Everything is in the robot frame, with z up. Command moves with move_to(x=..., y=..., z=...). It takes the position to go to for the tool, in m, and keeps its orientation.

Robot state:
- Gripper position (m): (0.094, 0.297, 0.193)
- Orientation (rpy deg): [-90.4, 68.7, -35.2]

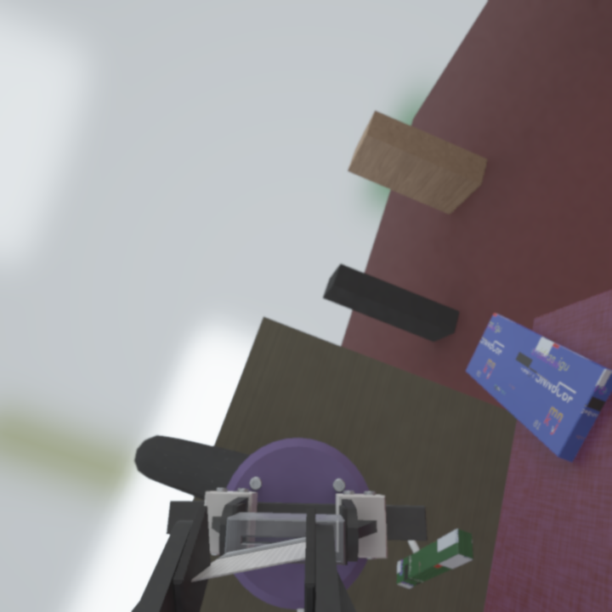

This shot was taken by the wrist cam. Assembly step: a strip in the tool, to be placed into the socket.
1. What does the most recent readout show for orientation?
[-90.4, 68.7, -35.2]

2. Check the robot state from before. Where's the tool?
(0.094, 0.297, 0.193)

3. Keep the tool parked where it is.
move_to(x=0.094, y=0.297, z=0.193)
